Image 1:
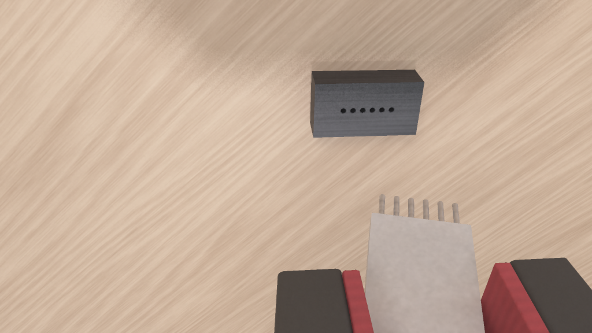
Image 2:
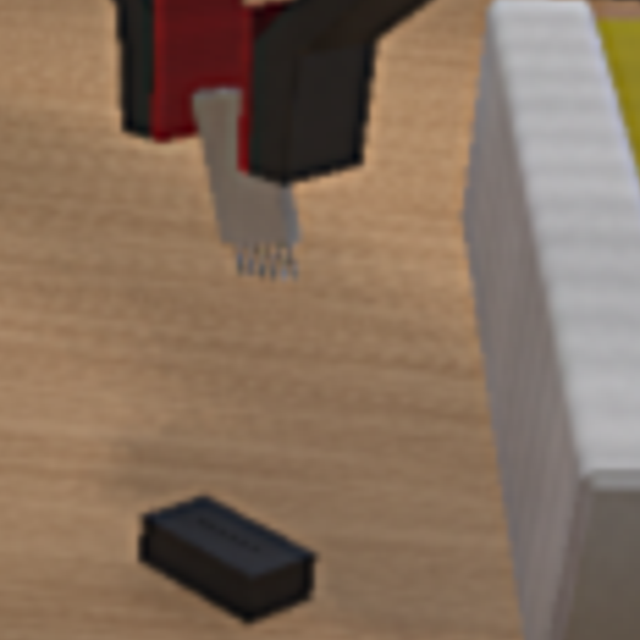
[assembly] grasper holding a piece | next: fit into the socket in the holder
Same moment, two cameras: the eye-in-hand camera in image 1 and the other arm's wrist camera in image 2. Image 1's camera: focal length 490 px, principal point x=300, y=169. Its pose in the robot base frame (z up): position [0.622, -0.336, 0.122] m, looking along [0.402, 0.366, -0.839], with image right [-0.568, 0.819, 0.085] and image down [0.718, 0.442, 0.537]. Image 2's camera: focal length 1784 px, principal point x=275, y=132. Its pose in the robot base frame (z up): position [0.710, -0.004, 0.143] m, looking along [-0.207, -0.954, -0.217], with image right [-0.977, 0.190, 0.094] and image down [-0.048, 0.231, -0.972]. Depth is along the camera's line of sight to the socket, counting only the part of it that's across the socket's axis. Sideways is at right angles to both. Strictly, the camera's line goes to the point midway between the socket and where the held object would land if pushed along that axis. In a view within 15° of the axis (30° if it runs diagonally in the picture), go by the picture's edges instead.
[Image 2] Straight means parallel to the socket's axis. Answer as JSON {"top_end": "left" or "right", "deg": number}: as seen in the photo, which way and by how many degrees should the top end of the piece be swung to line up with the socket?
{"top_end": "right", "deg": 16}
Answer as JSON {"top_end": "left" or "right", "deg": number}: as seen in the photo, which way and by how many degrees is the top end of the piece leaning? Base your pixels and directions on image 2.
{"top_end": "left", "deg": 16}
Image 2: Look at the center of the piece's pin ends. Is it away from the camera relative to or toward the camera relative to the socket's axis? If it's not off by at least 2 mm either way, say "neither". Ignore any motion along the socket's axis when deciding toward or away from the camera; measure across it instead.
away
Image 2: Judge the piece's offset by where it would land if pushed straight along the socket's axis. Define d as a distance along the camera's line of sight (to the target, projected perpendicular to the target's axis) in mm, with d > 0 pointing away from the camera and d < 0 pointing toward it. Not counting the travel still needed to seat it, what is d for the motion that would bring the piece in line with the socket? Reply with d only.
-3
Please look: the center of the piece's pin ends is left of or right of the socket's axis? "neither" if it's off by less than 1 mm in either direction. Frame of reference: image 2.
right
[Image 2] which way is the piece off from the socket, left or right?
right
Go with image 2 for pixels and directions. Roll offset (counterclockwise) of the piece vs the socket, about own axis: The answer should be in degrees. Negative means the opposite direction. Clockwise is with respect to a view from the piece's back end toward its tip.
0
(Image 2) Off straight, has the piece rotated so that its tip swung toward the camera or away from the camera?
Toward the camera
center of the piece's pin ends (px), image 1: x=418, y=200
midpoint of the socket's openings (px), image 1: x=367, y=110
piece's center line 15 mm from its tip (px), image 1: x=419, y=268
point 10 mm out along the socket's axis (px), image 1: x=375, y=128
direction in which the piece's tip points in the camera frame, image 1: [0.16, -0.65, 0.74]
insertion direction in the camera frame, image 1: [-0.08, -0.54, 0.84]
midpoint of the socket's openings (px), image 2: x=227, y=533
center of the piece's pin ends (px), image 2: x=268, y=276
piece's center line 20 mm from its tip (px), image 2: x=245, y=161
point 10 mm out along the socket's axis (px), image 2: x=233, y=479
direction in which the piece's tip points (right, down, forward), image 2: [0.19, 0.97, 0.15]
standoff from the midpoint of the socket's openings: 45 mm
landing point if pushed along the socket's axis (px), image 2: x=243, y=526
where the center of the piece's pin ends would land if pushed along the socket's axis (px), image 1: x=367, y=95
